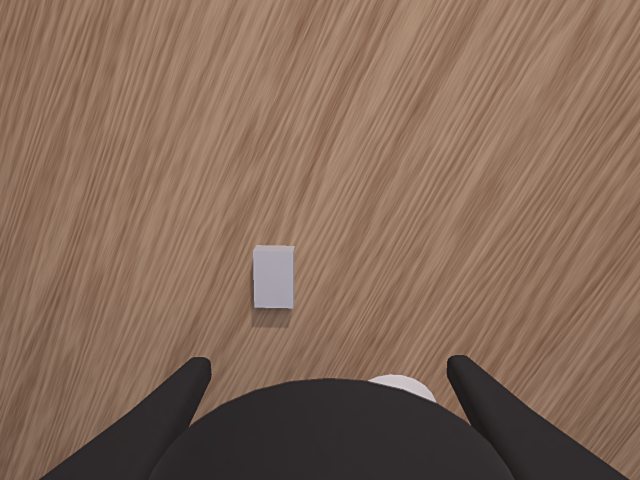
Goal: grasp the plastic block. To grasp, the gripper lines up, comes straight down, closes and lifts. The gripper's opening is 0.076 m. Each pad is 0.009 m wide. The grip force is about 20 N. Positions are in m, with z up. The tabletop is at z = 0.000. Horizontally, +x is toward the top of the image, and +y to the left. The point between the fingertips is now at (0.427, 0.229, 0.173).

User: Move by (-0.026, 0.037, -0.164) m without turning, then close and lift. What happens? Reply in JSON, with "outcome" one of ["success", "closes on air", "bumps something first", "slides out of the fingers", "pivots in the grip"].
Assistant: {"outcome": "success"}

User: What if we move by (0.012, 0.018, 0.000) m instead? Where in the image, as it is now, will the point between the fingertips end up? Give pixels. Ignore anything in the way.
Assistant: (273, 334)

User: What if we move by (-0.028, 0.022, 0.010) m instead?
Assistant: (260, 461)

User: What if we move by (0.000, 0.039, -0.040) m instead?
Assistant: (234, 314)

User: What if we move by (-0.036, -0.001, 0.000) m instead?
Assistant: (329, 461)

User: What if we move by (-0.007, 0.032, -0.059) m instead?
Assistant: (259, 312)

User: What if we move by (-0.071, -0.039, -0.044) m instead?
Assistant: (412, 453)

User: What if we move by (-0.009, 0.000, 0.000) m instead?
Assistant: (328, 392)
